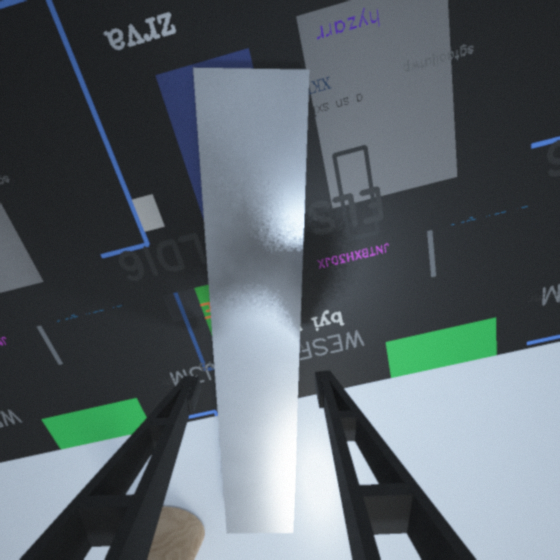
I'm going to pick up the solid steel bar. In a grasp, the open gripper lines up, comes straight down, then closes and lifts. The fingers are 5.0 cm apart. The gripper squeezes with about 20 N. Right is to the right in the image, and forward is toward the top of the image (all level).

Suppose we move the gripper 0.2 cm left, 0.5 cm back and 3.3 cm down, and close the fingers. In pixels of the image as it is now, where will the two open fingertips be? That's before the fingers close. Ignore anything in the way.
(210, 350) and (303, 347)

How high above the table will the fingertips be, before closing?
0.5 cm

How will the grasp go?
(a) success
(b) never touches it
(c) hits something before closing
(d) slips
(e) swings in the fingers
a
